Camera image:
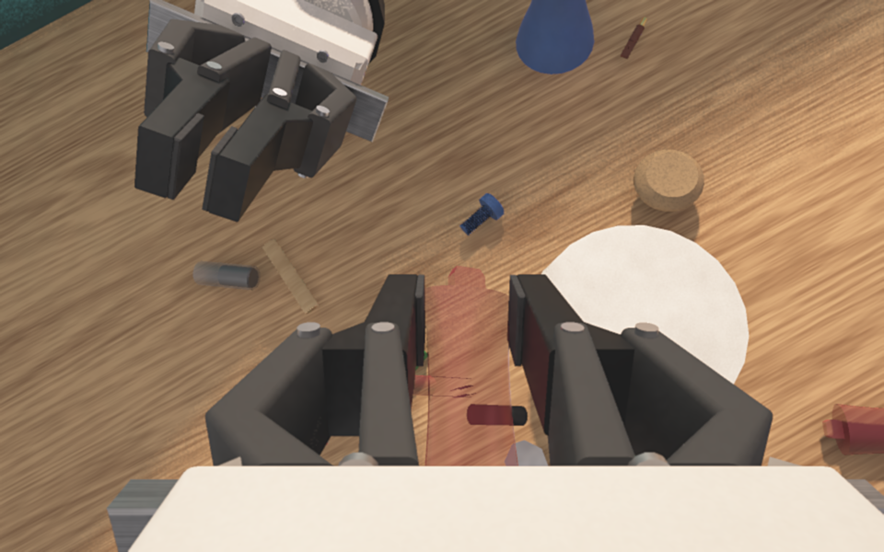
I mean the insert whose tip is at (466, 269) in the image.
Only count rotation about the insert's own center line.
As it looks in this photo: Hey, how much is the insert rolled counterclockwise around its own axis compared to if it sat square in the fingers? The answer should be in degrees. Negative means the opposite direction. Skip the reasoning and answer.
-25
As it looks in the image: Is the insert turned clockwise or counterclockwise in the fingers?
Clockwise
